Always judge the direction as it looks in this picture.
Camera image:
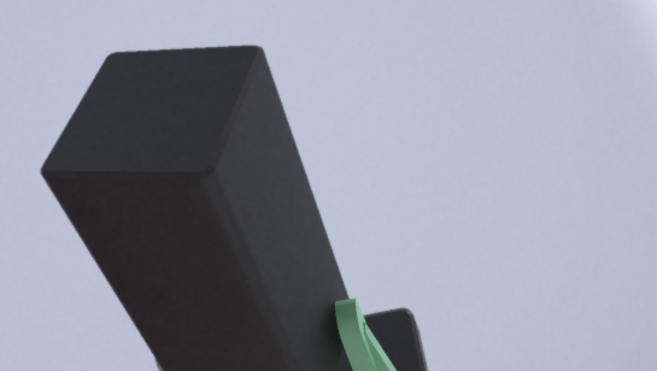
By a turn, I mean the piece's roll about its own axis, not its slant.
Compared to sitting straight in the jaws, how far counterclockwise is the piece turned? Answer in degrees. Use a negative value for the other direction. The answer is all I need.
-17
